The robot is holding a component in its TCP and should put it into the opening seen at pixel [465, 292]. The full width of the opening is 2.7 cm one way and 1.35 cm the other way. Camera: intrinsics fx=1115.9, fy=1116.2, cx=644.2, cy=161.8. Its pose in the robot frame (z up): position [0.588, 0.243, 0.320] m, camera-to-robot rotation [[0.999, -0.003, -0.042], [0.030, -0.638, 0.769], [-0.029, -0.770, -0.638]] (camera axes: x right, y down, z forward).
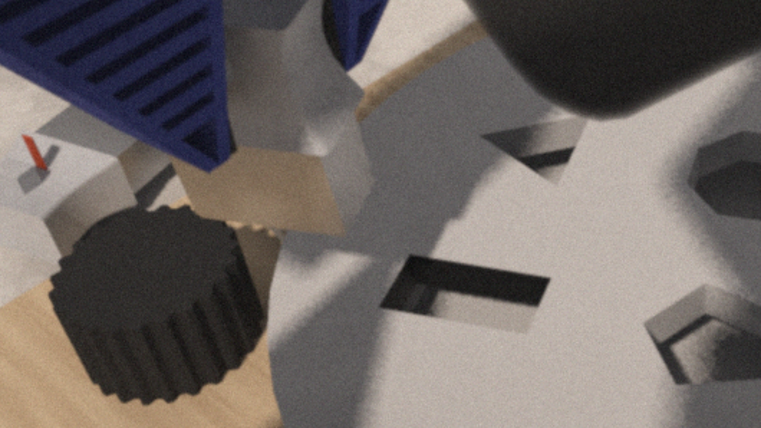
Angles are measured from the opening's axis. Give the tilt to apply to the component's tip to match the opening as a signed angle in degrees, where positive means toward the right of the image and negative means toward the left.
-2°
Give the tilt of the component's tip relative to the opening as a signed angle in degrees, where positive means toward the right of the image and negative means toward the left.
+2°
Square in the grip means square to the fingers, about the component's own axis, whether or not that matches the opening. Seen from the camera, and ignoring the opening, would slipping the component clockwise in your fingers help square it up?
Yes
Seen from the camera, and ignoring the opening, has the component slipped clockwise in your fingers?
No
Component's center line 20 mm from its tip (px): (250, 104)
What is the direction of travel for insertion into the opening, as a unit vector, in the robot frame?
[0.00, 0.00, -1.00]
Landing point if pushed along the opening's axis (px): (325, 323)
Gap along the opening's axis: 27.6 mm
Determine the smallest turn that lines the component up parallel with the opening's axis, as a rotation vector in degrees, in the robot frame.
[-4, 1, 0]
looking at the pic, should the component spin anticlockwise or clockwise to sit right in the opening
clockwise
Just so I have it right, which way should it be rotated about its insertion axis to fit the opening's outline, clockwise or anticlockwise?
Clockwise
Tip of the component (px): (287, 202)
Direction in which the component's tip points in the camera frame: [0.04, 0.72, 0.69]
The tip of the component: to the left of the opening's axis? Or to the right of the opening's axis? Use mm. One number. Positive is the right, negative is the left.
-23.9
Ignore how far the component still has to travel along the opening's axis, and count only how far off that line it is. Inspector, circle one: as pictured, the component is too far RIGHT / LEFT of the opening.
Left
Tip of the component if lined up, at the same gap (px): (443, 171)
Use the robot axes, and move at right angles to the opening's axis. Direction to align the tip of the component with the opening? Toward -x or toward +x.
+x
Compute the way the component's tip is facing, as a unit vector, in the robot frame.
[0.01, 0.08, -1.00]
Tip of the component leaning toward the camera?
No
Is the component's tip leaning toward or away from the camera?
It's leaning away from the camera.
